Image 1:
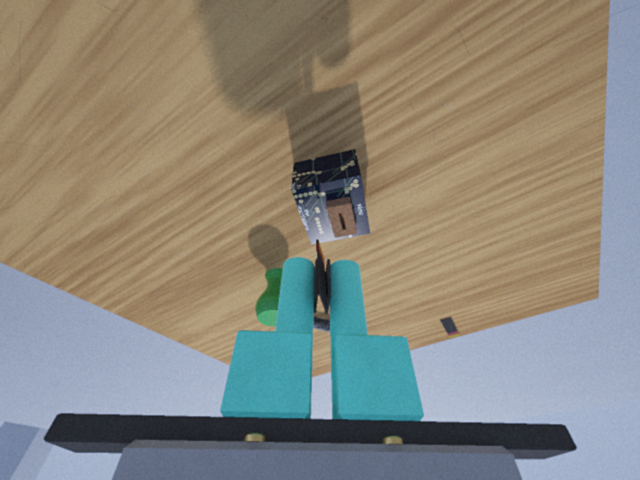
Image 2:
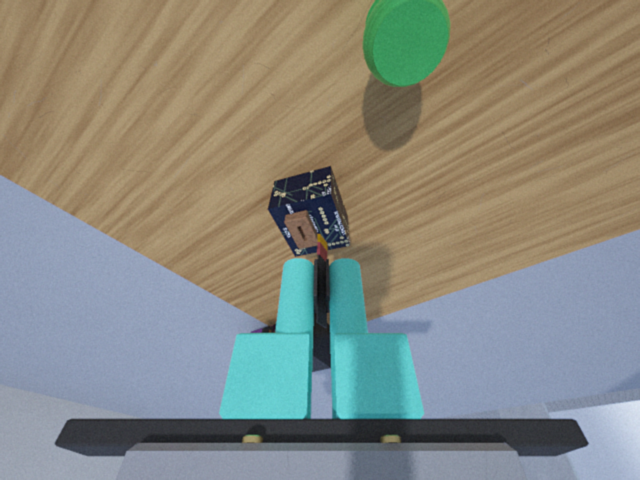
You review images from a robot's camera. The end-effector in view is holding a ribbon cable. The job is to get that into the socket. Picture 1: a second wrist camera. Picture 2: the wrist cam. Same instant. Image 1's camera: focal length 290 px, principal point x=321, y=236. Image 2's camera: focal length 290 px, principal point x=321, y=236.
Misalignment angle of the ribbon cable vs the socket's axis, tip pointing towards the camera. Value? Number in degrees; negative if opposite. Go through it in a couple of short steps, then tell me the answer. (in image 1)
Tip at x=320, y=248
30 mm back along its center line: x=322, y=289
If it were straight, that would be at x=321, y=303
The difference has a component of 11.9 px towards the camera
At about 1.51 px/mm, that's 11.9 / 1.51 = 7.9 mm
Its tail end leans asin(7.9 / 30) = 15° that way, so its tip points away from the camera
So: -15
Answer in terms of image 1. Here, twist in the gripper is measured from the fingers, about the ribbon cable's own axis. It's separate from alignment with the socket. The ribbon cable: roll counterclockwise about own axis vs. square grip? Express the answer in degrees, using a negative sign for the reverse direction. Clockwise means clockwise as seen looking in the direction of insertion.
21
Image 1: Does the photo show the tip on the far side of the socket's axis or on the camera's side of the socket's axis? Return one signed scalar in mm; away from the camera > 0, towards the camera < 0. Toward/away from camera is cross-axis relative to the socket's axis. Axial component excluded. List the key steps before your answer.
Image 1: tip at x=320, y=248, socket at x=342, y=221
Image 2: tip at x=322, y=239, socket at x=302, y=234
Let g be the gap along the axis, d the offset away from image 1's camera, and s the offset to the right in image 1
s ≈ -11.3 mm
In image 1 it looks 10.9 mm out along the axis: 0.66 g + 0.75 d + 0.05 s = 10.9
In image 2 it looks 1.3 mm out along the axis: 0.7 g - 0.68 d + 0.19 s = 1.3
Solving: g = 10.7 mm, d = 5.9 mm
So: 5.9
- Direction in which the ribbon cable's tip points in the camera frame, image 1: [-0.03, -0.48, 0.88]
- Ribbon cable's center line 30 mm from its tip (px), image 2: x=321, y=304
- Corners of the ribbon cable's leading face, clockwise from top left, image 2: x=317, y=234, x=320, y=233, x=327, y=243, x=325, y=244
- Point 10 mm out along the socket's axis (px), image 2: x=300, y=249
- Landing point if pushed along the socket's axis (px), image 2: x=323, y=223
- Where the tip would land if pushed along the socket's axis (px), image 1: x=319, y=232
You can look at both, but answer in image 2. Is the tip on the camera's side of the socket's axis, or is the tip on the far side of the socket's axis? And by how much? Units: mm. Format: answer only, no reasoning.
Camera's side, 8.2 mm
